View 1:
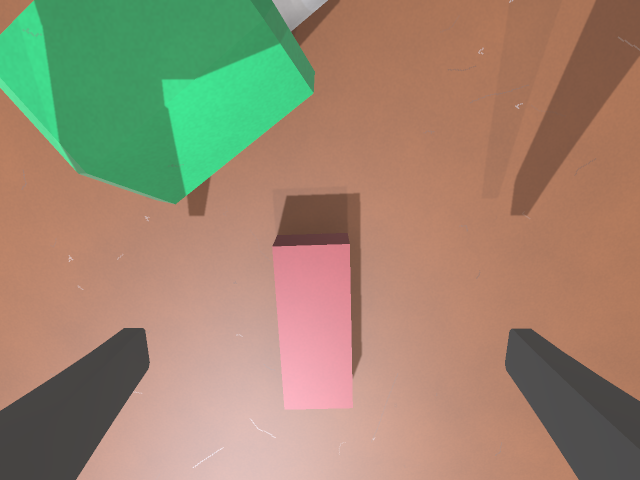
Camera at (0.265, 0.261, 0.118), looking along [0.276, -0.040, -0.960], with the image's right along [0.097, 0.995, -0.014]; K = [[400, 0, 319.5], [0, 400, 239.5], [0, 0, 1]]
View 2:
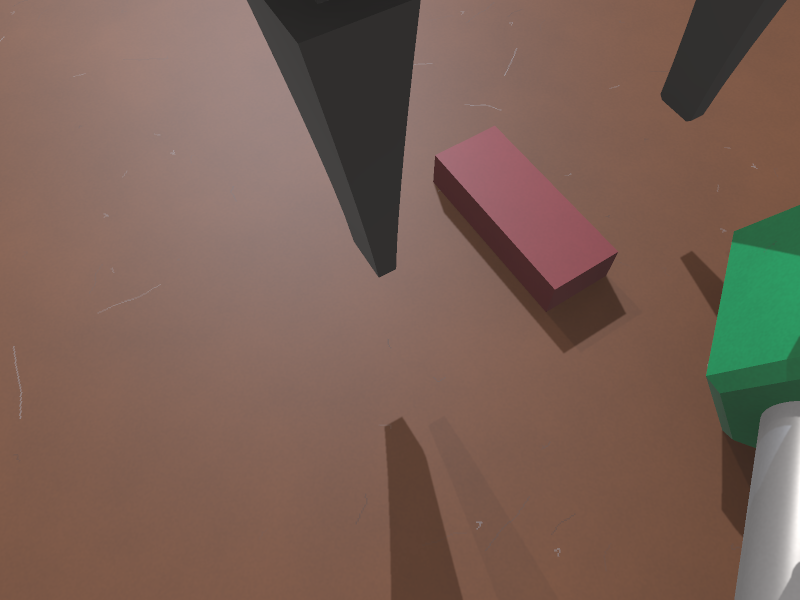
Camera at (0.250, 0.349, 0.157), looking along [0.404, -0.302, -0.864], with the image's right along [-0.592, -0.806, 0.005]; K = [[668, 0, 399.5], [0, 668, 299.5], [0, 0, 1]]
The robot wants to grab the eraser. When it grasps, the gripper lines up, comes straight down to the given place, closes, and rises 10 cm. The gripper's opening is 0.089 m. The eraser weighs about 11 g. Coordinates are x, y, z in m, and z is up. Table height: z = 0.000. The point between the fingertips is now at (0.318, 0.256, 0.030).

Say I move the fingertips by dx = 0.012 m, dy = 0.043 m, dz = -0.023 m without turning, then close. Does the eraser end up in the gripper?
No

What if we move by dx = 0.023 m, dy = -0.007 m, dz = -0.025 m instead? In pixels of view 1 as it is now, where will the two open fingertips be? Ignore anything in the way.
(175, 371) and (450, 372)

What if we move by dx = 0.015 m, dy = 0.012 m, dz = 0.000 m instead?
(206, 394) and (553, 396)
